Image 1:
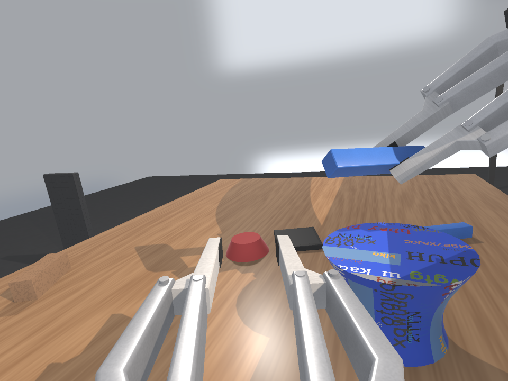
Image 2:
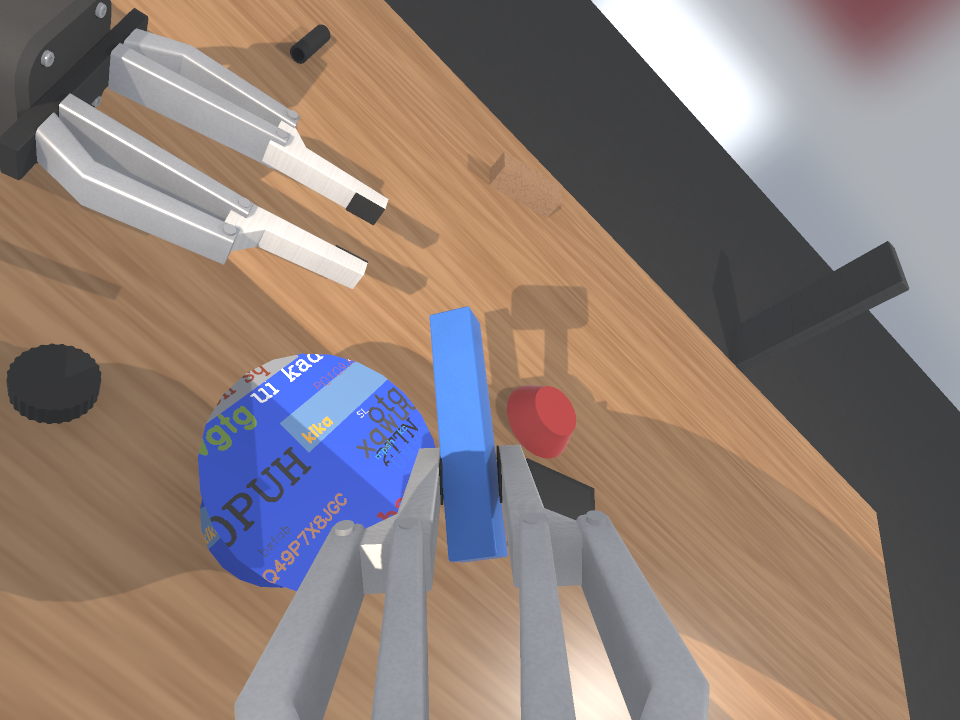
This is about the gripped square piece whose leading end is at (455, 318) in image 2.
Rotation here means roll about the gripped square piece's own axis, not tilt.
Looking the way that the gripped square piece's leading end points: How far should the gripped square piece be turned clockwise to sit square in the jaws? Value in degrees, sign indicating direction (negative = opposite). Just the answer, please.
16
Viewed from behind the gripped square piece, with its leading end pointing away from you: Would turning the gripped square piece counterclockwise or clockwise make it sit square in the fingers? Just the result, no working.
Clockwise
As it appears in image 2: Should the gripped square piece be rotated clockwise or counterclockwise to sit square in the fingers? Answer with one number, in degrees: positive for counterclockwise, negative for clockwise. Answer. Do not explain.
-16
